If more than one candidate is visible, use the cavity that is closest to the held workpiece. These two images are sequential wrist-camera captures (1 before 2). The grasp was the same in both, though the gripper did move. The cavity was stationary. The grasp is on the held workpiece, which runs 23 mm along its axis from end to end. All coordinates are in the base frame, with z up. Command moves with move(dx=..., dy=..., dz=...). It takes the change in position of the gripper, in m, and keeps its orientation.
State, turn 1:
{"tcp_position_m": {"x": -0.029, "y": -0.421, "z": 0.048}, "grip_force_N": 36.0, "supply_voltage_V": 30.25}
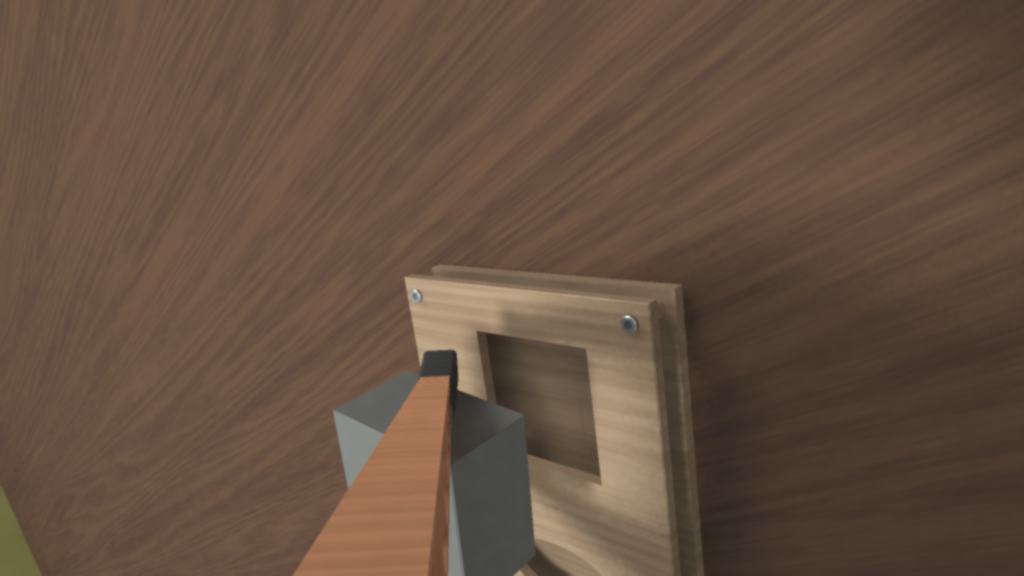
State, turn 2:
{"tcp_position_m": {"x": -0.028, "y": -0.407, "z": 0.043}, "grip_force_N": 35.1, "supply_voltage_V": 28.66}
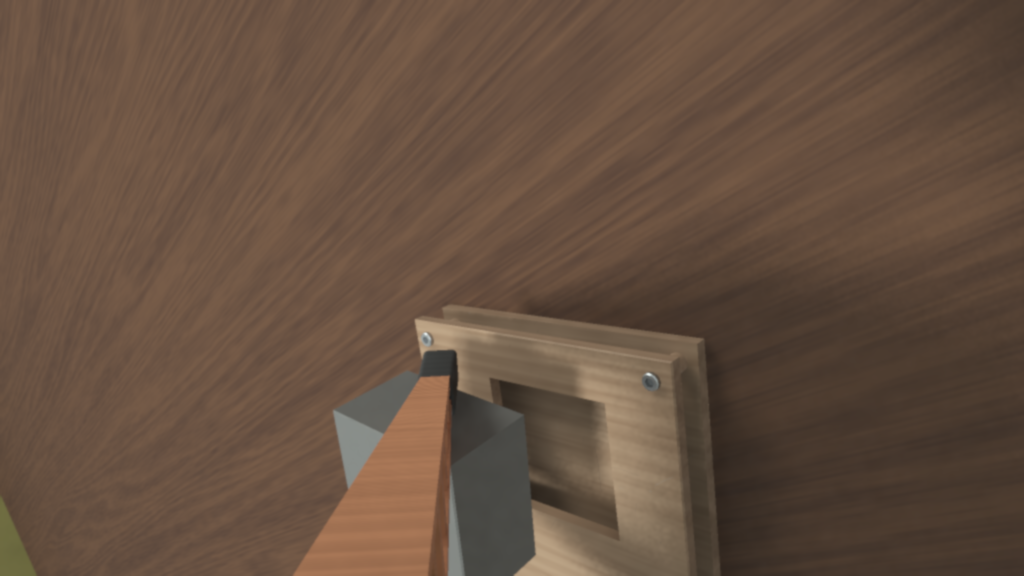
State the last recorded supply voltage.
28.66 V
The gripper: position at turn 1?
{"x": -0.029, "y": -0.421, "z": 0.048}
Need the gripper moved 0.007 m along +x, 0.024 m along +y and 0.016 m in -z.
move(dx=0.007, dy=0.024, dz=-0.016)
